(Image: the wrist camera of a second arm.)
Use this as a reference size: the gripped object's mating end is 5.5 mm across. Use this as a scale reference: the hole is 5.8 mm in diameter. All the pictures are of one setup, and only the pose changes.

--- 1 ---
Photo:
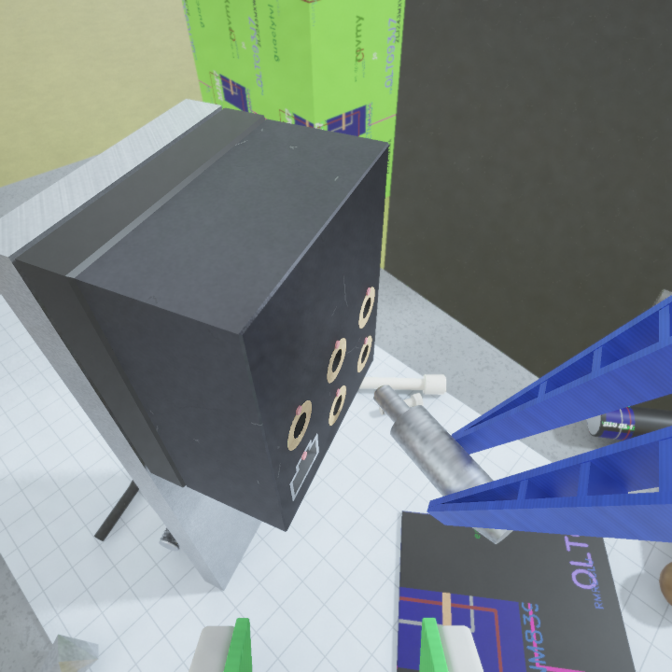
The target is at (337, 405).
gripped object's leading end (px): (380, 390)

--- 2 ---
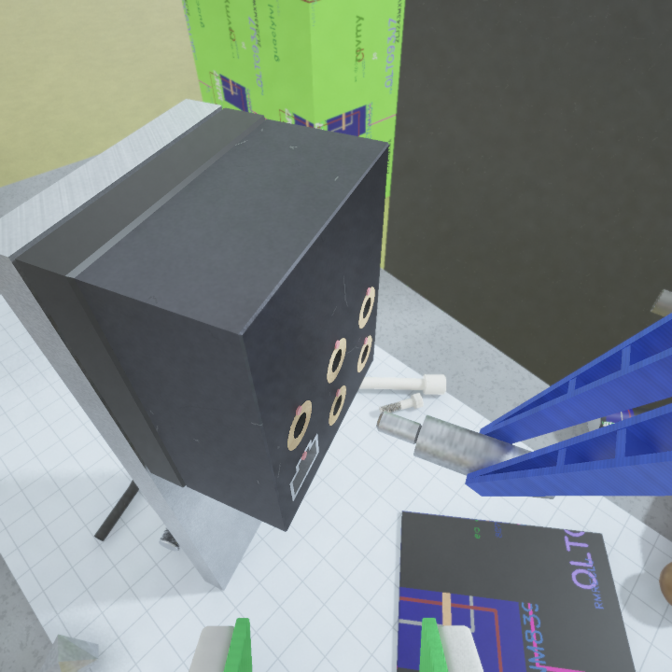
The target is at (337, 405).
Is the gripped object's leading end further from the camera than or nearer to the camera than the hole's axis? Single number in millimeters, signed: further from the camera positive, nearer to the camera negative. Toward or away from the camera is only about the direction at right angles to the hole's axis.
-0.1
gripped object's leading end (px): (378, 420)

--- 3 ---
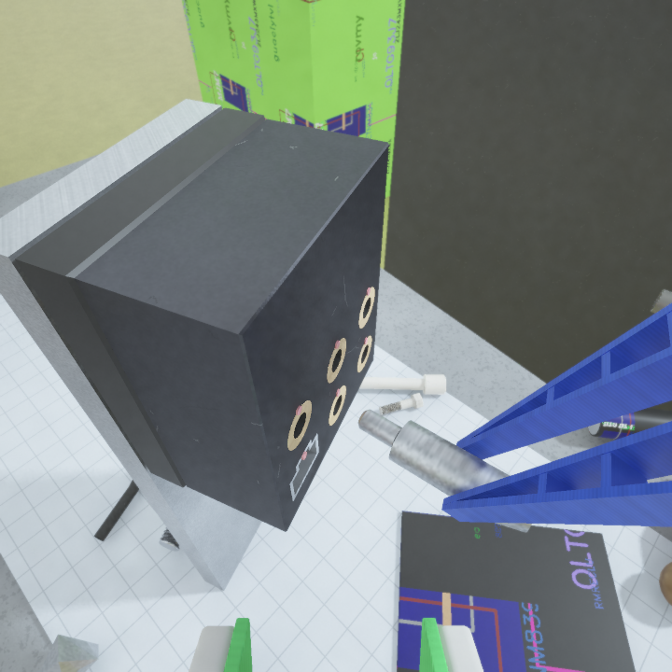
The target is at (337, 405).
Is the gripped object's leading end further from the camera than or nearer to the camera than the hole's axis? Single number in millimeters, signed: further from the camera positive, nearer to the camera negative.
-4.7
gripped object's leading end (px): (362, 417)

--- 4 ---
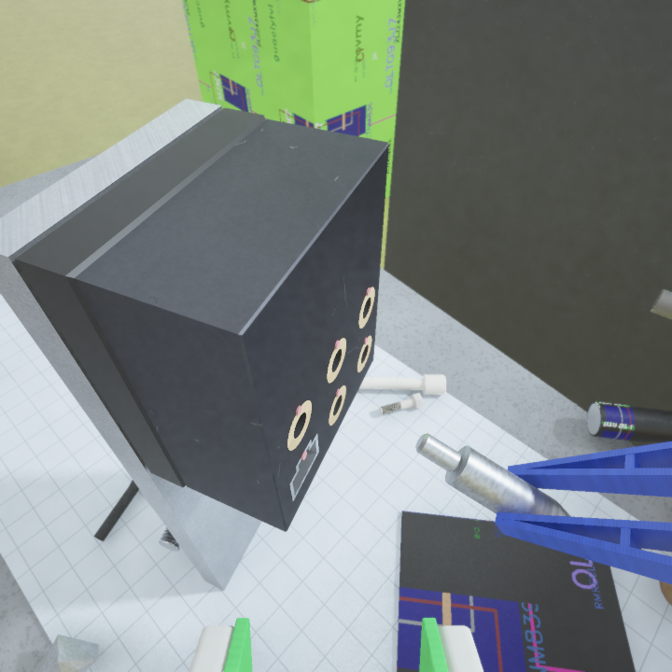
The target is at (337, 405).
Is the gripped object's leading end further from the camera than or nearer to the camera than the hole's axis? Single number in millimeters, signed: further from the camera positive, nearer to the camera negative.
-0.5
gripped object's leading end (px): (419, 441)

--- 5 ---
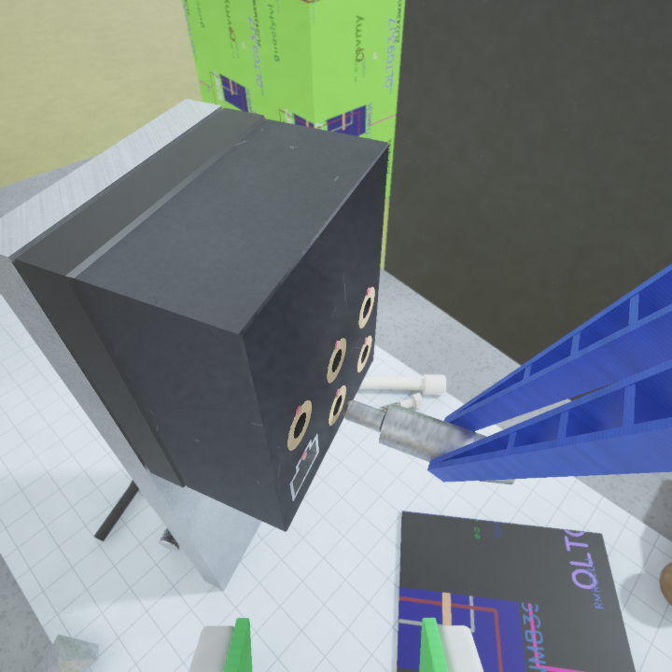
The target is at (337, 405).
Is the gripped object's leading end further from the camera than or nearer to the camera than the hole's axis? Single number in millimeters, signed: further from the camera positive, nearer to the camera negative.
0.0
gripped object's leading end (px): (346, 408)

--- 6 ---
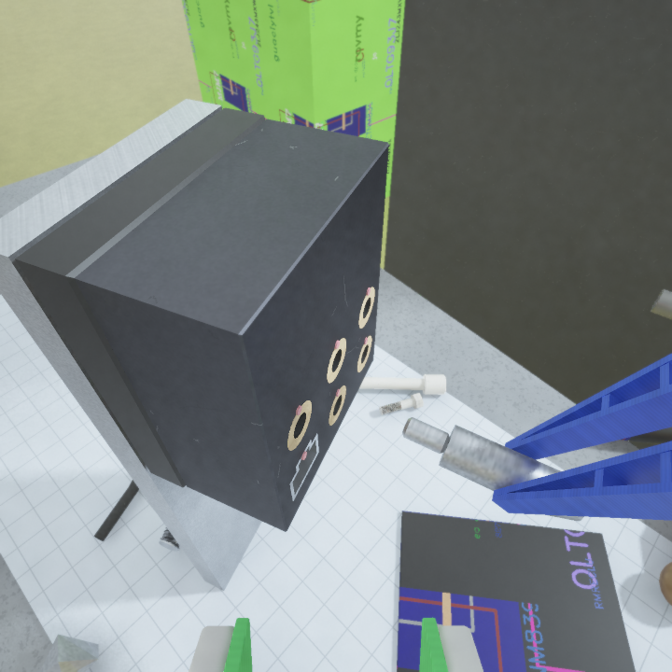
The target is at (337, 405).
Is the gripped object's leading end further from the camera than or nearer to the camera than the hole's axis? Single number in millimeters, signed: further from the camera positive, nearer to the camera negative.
-1.6
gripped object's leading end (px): (405, 425)
